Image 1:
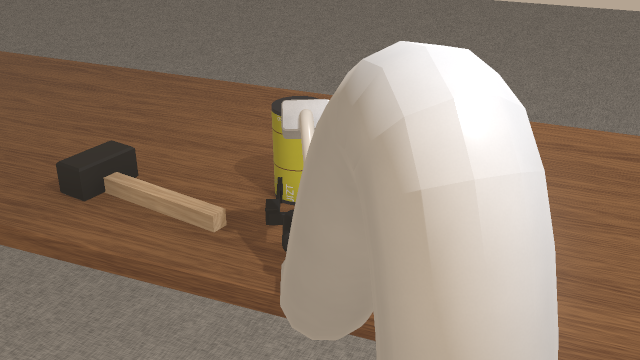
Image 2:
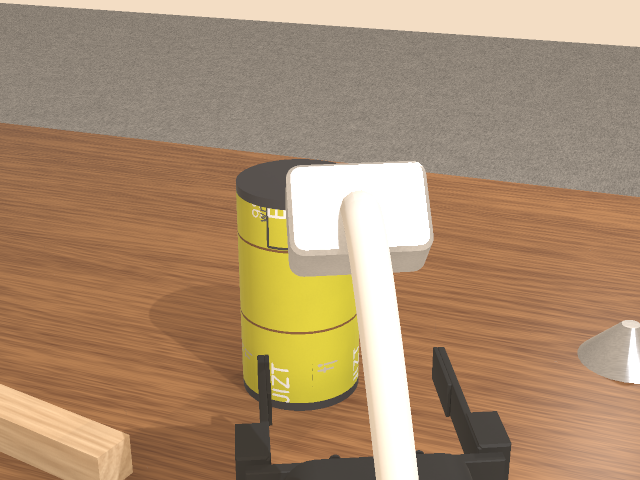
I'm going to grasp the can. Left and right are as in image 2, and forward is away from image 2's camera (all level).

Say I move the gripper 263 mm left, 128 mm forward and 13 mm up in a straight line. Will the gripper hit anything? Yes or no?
Yes
